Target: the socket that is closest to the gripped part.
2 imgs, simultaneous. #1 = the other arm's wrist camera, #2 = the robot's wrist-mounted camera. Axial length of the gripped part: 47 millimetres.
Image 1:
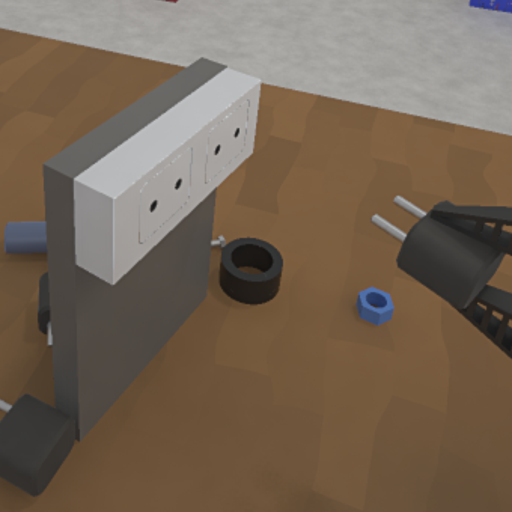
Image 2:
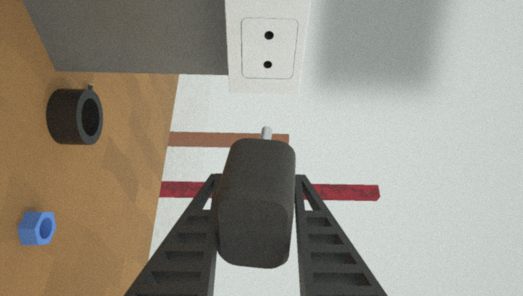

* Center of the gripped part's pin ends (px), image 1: (384, 208)
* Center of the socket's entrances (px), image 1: (227, 141)
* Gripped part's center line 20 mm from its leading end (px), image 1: (425, 235)
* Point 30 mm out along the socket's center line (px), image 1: (282, 163)
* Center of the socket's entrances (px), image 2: (268, 50)
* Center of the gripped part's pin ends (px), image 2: (266, 148)
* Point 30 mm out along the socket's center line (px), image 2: (269, 80)
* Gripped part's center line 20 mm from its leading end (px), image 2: (261, 179)
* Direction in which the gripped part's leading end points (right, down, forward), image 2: [0.10, -0.57, 0.81]
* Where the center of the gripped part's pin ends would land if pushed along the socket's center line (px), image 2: (265, 50)
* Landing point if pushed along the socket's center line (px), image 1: (227, 144)

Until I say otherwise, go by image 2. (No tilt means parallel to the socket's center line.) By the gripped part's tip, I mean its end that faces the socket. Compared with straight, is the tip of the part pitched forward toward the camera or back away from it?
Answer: The tip is pitched back away from the camera.

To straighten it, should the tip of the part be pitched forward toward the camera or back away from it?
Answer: The tip should be pitched forward toward the camera.

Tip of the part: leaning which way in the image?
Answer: Right

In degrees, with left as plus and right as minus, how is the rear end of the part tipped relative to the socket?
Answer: +5°

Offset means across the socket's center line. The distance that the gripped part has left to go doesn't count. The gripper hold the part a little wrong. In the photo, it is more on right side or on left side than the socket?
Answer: Left side

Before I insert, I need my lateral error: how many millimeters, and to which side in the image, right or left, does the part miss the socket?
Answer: 1.9 mm, left
